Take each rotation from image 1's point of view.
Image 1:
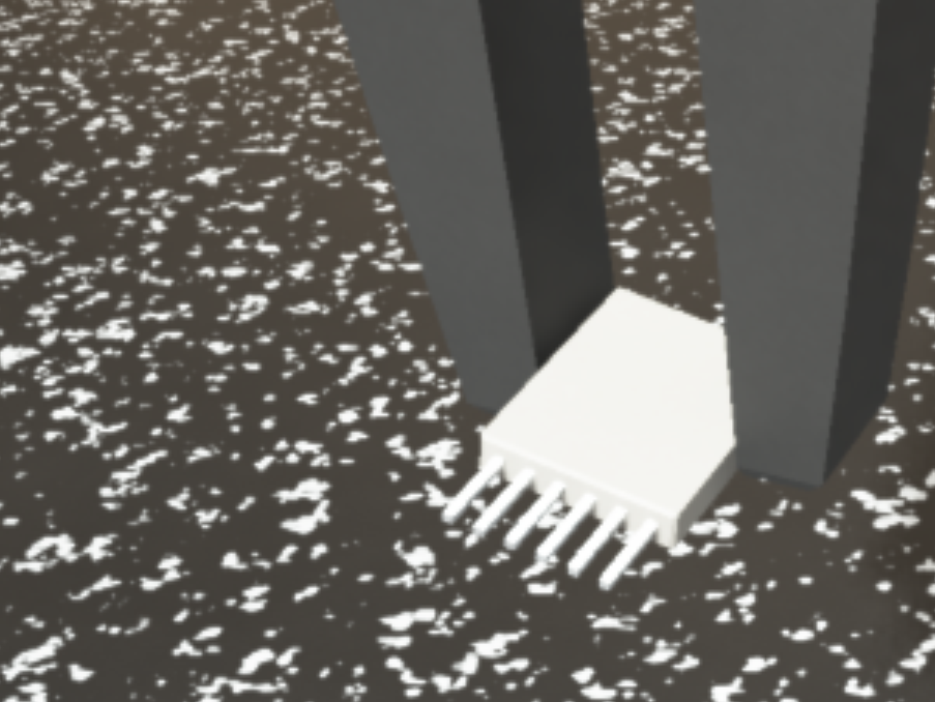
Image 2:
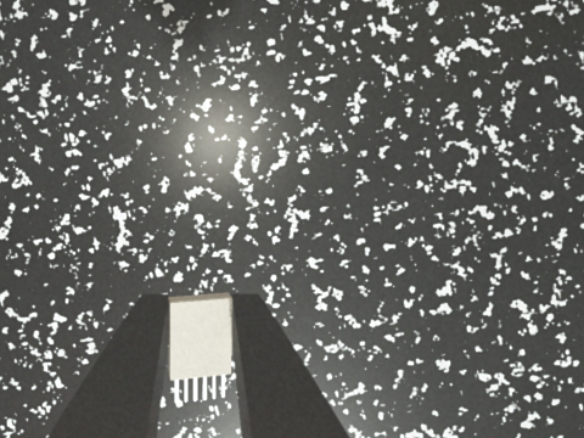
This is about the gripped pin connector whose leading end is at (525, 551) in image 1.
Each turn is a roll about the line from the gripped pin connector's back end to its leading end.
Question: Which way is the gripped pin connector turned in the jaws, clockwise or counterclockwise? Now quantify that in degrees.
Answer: 11 deg clockwise
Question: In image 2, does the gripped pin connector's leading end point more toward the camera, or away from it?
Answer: Away
